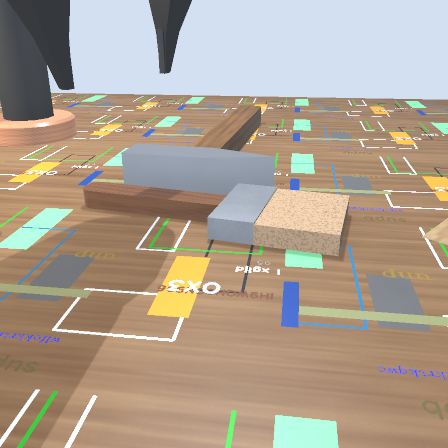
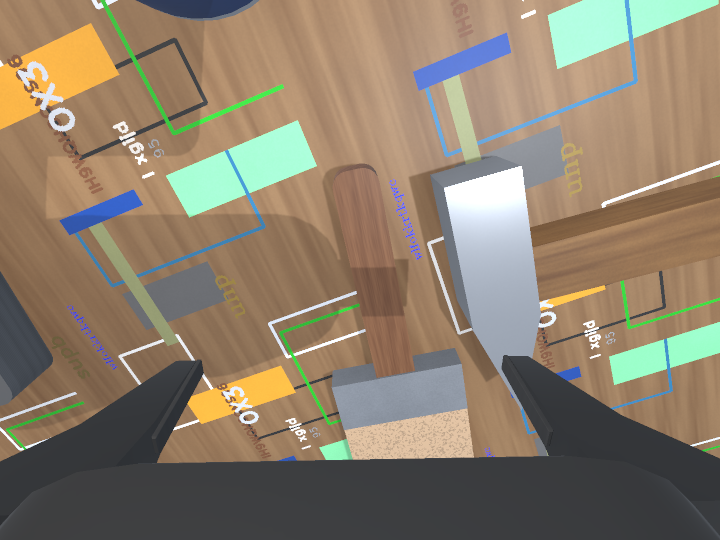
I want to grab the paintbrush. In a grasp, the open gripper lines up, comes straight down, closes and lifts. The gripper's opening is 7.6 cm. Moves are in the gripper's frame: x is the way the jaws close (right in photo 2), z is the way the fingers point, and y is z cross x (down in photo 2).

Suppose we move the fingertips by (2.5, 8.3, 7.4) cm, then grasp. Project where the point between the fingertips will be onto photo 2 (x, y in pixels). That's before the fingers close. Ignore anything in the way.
(404, 415)

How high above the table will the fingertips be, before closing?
0.7 cm

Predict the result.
It's held firmly, and lifts cleanly.
